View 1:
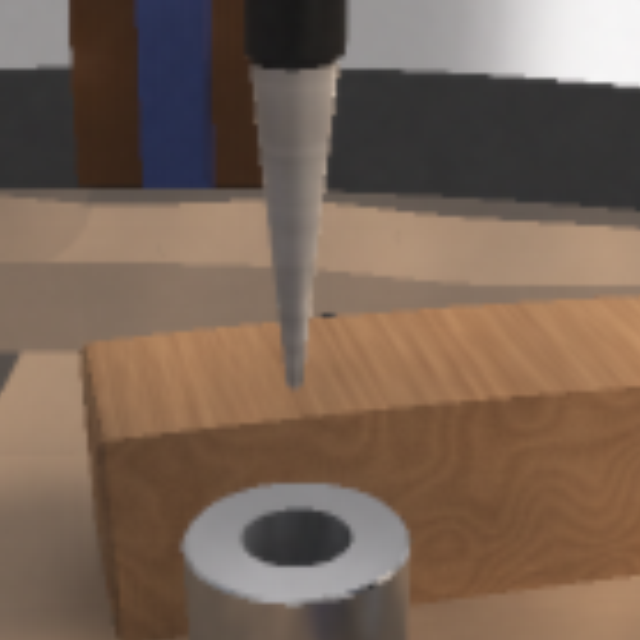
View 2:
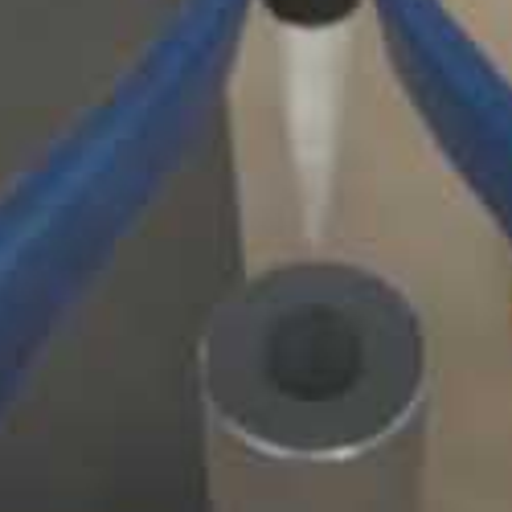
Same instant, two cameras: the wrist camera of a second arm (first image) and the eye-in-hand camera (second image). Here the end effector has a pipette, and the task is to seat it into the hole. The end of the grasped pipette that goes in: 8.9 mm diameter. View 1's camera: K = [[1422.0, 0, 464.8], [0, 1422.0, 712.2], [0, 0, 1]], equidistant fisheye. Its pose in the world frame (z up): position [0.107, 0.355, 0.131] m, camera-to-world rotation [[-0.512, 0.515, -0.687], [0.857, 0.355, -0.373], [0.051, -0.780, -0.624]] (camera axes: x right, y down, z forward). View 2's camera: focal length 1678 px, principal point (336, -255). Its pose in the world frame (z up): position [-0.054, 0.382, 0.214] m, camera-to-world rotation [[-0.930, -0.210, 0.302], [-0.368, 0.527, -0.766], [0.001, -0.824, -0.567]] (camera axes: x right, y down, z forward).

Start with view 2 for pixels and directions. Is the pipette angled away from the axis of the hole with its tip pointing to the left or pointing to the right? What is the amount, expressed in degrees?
0°
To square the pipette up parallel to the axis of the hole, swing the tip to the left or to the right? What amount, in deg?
0°
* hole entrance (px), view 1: (296, 537)
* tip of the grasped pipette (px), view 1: (294, 385)
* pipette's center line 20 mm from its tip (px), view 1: (293, 214)
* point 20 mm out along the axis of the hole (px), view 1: (294, 383)
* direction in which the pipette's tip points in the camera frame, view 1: [-0.05, 0.78, 0.62]
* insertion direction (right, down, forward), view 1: [-0.05, 0.78, 0.62]
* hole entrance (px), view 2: (315, 352)
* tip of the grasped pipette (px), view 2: (314, 241)
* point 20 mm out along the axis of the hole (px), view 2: (314, 240)
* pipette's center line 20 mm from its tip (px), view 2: (312, 116)
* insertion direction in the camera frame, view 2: [0.00, 0.82, 0.57]
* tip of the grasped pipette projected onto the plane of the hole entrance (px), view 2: (315, 352)
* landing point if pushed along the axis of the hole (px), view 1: (296, 537)
